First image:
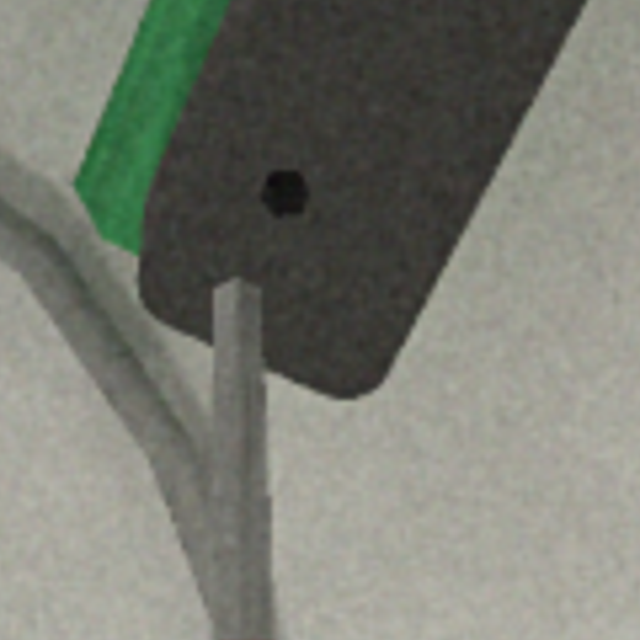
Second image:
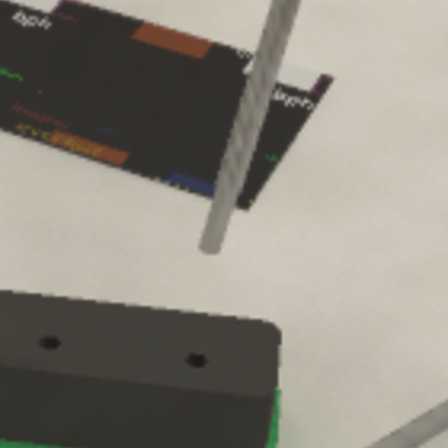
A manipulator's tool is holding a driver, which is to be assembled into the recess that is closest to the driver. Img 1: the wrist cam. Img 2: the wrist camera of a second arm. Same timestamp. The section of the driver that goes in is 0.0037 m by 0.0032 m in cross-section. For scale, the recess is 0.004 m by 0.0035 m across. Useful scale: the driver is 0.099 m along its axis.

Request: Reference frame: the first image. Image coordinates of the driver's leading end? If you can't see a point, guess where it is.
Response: (236, 299)
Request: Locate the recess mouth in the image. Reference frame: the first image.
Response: (285, 193)
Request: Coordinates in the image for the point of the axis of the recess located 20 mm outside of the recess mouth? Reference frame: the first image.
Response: (287, 308)
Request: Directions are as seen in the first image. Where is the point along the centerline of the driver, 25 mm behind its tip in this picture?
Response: (241, 549)
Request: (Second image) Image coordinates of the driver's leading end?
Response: (209, 249)
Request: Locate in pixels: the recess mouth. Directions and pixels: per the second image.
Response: (196, 360)
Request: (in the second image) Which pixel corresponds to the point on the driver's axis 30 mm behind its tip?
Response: (271, 48)
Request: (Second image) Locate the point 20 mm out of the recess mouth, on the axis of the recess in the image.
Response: (210, 250)
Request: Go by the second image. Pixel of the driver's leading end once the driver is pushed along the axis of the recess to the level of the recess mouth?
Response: (193, 374)
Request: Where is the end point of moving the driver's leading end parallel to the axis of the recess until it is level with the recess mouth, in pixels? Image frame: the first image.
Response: (239, 170)
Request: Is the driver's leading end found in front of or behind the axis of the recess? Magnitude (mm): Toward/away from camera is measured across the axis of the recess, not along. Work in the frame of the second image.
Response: in front, 3.8 mm
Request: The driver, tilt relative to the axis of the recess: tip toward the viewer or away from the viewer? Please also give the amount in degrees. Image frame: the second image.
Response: toward, 5.7°
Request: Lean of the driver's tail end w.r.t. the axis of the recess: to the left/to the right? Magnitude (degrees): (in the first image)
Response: right, 1.2°
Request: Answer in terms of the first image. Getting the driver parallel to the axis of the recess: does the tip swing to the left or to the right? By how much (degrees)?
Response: right, 1.2°
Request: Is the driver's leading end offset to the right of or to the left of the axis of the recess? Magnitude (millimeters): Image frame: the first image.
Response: left, 3.4 mm
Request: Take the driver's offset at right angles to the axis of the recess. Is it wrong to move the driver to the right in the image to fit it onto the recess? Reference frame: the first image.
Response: No
